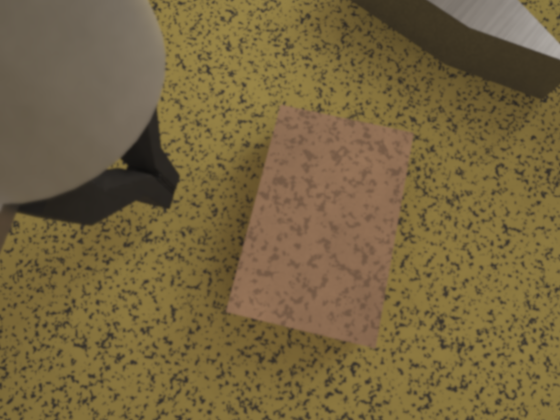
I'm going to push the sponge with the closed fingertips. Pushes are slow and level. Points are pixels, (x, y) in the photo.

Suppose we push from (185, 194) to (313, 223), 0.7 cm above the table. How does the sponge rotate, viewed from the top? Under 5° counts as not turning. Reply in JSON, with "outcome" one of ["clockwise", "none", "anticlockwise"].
{"outcome": "none"}
